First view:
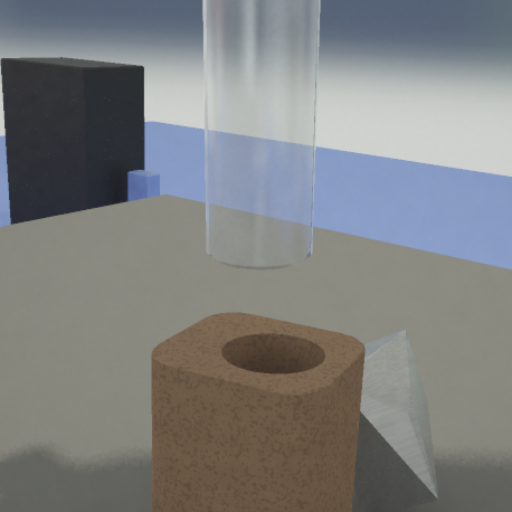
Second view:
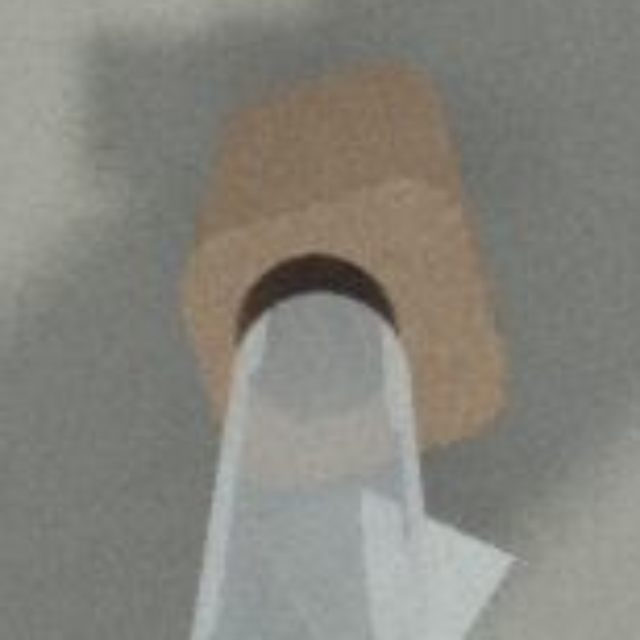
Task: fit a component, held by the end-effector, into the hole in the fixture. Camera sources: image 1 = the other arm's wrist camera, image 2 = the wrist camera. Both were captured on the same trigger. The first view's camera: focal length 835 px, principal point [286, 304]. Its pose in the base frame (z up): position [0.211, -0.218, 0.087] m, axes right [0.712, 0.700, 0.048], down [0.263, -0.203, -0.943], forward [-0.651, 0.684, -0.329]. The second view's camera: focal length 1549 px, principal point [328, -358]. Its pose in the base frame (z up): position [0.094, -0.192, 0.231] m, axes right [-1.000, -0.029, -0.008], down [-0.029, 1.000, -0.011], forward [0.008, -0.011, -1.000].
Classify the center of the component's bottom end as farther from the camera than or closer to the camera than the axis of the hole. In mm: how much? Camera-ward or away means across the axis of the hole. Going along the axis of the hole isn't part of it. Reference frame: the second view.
closer, 5 mm

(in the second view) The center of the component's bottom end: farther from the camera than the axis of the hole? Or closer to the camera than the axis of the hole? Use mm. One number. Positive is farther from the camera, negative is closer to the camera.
-5

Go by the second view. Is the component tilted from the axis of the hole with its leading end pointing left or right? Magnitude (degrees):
0°

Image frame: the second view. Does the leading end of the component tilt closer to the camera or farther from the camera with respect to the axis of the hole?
farther

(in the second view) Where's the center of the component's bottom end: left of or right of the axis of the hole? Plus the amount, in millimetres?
right, 1 mm

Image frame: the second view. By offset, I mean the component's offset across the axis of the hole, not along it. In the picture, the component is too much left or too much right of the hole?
Too much right
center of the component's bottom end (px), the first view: [259, 254]
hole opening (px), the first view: [273, 352]
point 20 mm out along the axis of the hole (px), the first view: [277, 264]
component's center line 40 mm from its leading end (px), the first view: [261, 51]
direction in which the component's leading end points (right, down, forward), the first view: [-0.02, 0.94, 0.35]
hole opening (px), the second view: [316, 336]
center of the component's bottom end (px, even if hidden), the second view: [321, 379]
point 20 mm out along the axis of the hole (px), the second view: [314, 406]
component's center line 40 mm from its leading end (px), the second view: [317, 555]
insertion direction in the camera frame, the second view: [0.01, 0.01, 1.00]
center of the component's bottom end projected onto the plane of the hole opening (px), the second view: [323, 302]
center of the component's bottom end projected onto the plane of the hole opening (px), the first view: [255, 356]

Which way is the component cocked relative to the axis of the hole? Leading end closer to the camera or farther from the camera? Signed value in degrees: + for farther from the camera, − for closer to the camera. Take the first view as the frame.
1
